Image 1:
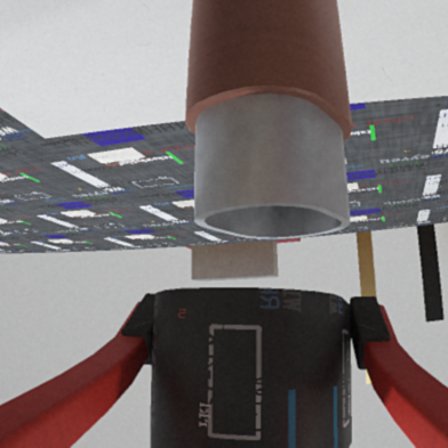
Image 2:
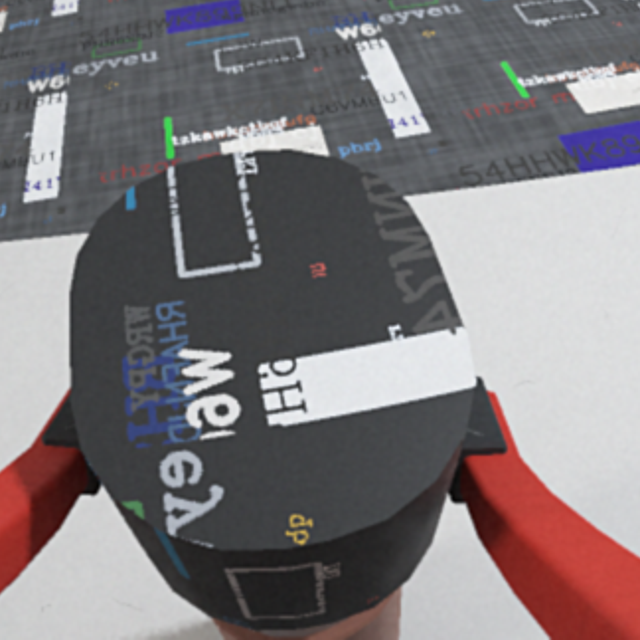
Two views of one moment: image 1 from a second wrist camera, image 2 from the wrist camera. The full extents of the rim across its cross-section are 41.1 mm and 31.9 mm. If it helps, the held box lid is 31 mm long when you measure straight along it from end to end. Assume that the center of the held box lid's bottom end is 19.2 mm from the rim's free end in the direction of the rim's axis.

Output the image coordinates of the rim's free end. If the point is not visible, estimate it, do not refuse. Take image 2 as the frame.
(265, 468)
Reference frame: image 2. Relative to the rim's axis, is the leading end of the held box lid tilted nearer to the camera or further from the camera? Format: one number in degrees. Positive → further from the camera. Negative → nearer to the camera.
5
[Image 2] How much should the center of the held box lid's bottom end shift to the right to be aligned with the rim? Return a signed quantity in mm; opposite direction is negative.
-2.3
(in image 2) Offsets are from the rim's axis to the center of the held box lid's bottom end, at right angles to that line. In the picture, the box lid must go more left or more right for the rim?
More left
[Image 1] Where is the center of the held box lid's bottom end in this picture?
(257, 302)
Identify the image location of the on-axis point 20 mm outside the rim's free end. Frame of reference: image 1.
(279, 307)
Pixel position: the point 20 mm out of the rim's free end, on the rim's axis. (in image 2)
(248, 399)
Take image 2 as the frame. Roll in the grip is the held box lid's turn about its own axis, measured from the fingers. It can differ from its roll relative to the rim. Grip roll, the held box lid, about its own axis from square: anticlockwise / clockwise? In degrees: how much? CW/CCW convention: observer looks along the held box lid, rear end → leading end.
Anticlockwise, 12 degrees
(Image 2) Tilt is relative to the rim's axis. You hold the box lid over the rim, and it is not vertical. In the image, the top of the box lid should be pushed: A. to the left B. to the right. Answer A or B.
A
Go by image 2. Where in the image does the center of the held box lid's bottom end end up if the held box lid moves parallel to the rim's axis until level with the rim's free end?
(292, 514)
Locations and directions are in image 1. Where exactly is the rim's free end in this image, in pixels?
(275, 224)
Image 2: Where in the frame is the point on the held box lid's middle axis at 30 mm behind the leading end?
(261, 325)
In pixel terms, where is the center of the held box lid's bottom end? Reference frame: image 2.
(278, 453)
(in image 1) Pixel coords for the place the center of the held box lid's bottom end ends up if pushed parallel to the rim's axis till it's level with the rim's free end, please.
(254, 217)
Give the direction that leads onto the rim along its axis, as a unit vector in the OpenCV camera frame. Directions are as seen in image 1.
[-0.05, -0.94, 0.33]
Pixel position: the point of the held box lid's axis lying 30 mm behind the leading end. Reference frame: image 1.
(256, 438)
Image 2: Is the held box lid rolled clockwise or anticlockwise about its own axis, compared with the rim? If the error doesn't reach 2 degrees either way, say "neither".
Clockwise
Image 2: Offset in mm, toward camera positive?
8.8 mm
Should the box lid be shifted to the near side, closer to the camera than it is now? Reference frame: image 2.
No
